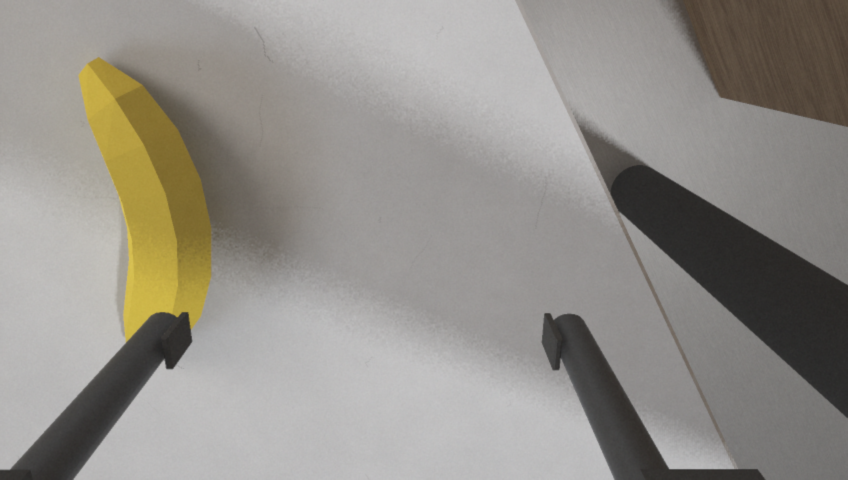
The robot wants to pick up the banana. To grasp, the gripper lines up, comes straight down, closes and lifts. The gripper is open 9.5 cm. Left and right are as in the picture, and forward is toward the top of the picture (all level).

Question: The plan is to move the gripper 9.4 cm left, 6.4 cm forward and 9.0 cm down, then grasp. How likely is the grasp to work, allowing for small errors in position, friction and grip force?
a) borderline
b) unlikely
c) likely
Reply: b

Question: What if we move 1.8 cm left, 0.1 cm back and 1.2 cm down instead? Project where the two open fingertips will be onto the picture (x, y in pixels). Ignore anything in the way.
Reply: (143, 309) and (472, 310)

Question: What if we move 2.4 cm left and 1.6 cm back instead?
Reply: (113, 377) and (455, 378)
